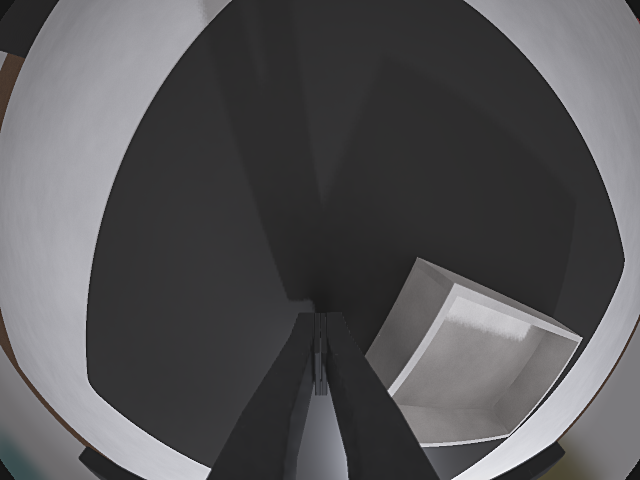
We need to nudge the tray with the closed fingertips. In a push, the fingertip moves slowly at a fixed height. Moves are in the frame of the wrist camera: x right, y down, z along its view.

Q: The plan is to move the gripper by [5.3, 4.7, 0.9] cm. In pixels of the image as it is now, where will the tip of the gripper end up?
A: [409, 393]

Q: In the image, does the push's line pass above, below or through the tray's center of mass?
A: Below it

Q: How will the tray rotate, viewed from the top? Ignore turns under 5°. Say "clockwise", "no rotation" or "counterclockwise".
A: counterclockwise

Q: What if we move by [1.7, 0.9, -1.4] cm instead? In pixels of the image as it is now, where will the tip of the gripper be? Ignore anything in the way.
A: [359, 363]

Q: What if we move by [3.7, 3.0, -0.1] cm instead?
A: [392, 382]
